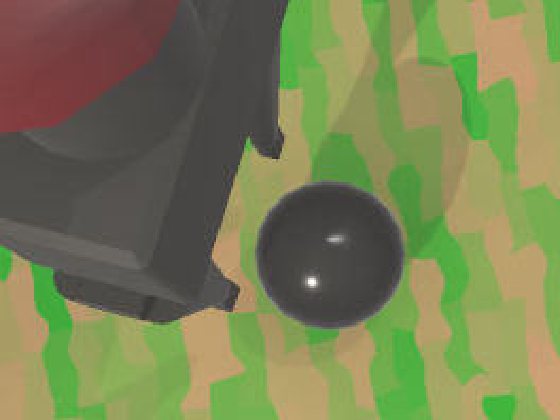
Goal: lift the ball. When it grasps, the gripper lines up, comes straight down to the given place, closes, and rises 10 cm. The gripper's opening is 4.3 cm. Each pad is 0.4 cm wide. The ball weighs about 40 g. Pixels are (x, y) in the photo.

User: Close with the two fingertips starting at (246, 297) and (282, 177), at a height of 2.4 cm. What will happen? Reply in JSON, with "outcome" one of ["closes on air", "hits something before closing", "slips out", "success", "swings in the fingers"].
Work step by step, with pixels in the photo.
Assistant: Way in: clear.
The fingers overlap it by 1.4 cm from their tips.
They meet a corner or a slope.
That's too steep for friction to hold.
Answer: {"outcome": "slips out"}
